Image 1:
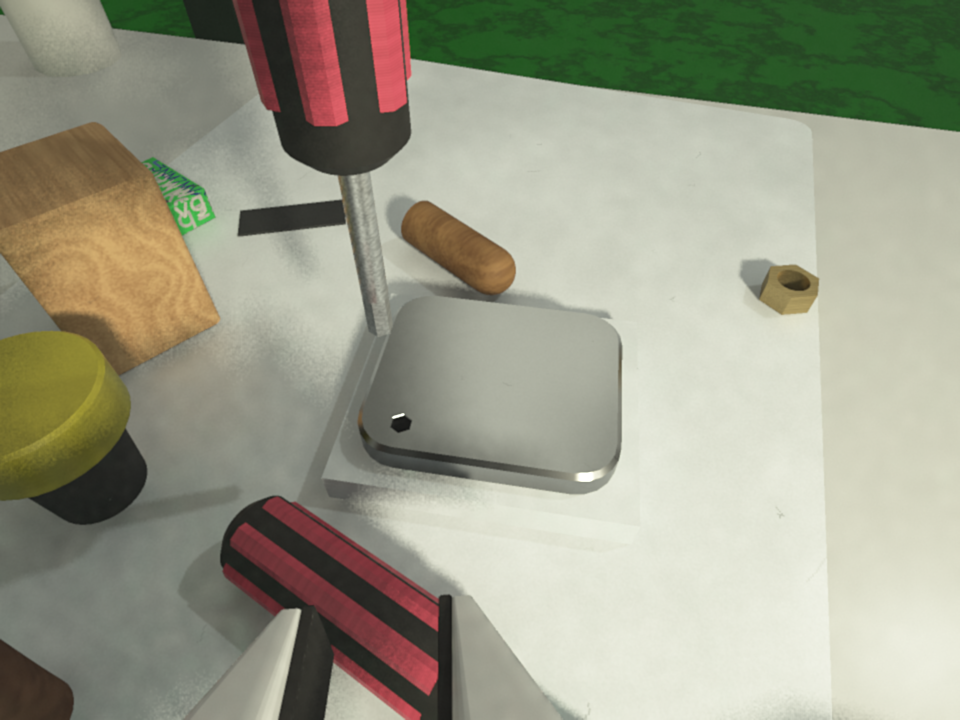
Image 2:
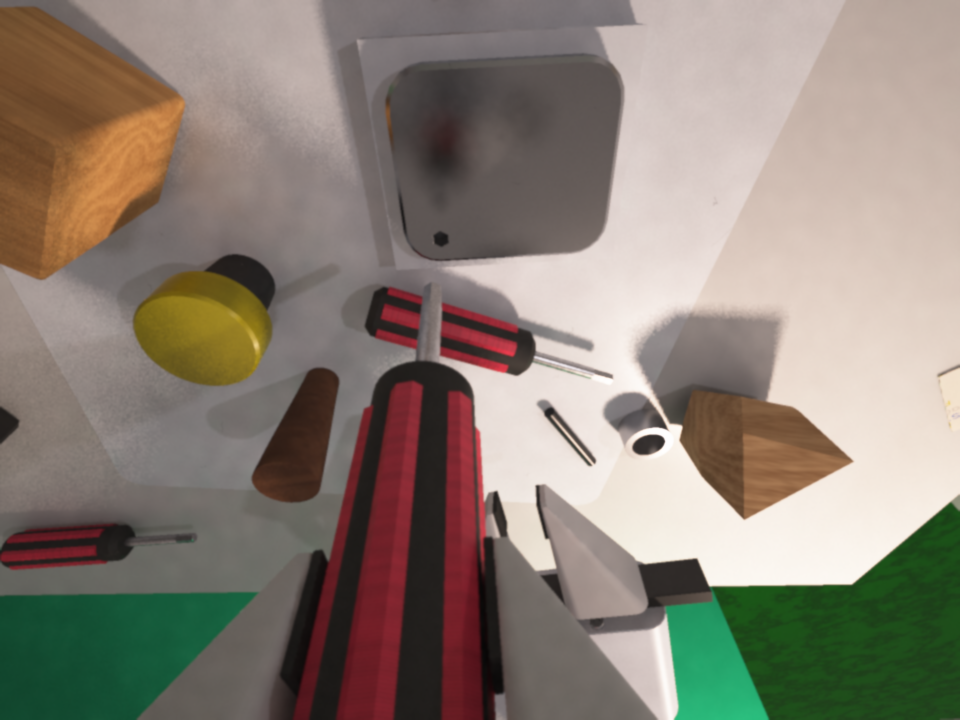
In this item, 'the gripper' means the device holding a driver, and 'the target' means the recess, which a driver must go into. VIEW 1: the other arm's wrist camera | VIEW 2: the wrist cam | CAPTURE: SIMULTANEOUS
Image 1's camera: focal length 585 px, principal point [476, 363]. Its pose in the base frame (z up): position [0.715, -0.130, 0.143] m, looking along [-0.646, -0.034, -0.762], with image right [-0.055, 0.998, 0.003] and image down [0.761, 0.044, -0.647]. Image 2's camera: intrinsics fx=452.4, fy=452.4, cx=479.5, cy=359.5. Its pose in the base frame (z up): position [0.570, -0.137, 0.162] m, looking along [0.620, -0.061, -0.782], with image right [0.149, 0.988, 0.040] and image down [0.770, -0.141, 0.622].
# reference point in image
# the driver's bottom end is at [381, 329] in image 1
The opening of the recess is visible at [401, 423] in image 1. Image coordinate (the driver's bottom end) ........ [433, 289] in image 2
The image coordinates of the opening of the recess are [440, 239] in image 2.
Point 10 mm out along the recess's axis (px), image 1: [397, 399]
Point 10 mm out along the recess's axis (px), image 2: [439, 252]
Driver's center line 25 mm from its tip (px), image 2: [428, 343]
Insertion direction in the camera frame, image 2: [-0.04, -0.62, 0.78]
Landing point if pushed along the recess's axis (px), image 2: [437, 238]
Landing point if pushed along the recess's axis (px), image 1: [397, 421]
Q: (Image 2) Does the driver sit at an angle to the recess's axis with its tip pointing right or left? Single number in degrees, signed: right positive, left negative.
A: 0
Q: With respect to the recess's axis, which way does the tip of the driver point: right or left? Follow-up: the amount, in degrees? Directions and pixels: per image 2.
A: 0 deg
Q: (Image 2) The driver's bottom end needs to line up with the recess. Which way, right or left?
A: Right
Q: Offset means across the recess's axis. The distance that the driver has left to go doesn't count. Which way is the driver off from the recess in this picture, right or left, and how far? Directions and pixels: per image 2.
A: Left, 1 mm
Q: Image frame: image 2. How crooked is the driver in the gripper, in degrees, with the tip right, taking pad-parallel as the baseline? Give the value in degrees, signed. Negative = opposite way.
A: 0
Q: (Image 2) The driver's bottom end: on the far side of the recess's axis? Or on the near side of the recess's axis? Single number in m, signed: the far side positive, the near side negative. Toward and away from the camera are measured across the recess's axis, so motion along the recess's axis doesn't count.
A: 0.000
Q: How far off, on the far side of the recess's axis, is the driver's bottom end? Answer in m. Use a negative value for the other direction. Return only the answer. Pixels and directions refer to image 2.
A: 0.000
